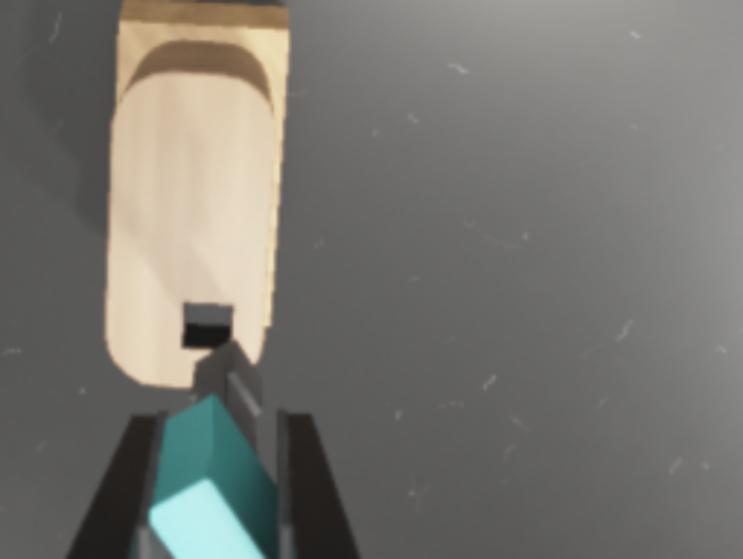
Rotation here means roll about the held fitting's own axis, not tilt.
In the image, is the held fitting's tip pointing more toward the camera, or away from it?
away
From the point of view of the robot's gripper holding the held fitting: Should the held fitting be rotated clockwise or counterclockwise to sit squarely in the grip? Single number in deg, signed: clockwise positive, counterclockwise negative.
+30.8
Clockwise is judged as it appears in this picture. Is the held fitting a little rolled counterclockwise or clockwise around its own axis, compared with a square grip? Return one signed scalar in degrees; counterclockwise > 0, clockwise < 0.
+30.8
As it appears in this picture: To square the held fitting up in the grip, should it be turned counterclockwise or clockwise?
clockwise
